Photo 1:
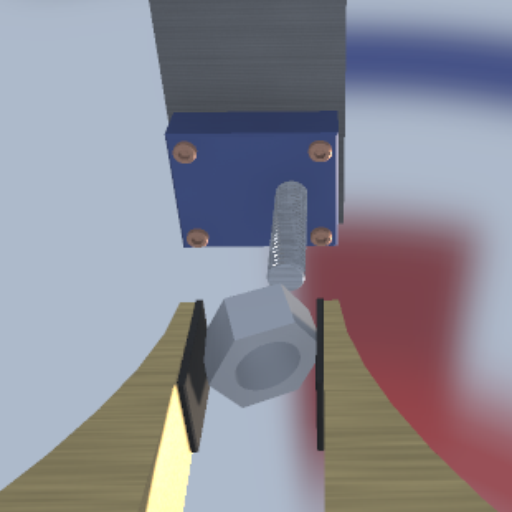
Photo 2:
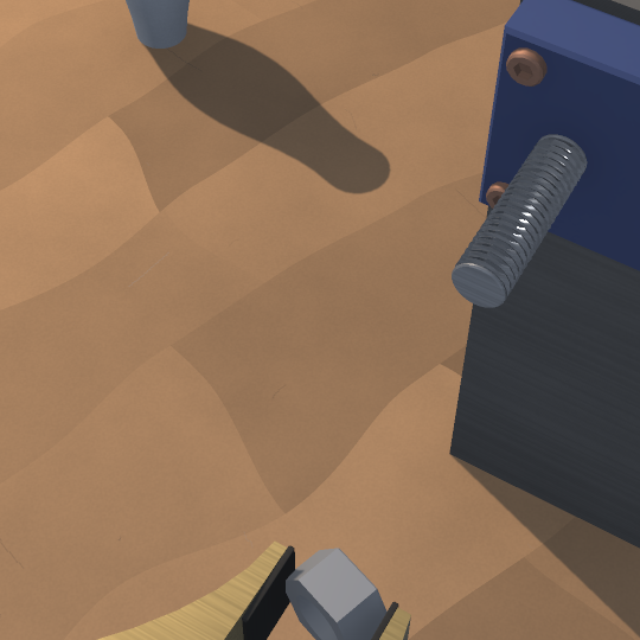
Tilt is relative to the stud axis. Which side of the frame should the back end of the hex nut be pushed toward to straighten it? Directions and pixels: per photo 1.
Left
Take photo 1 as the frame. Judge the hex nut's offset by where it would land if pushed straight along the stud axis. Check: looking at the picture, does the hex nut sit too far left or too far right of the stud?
Too far left
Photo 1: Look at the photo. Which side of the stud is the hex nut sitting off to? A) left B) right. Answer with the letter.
A
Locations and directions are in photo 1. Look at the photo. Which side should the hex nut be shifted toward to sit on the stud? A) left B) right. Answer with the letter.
B
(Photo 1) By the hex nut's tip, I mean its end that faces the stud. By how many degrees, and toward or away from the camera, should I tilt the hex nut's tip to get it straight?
3 degrees, toward the camera.
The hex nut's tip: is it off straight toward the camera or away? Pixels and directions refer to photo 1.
Away, by 3°.
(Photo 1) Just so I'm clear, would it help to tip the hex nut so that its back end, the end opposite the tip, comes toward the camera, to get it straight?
No
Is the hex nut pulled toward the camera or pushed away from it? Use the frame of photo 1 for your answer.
pulled
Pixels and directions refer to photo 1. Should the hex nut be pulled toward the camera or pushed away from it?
pushed
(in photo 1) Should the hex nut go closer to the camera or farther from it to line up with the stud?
Farther
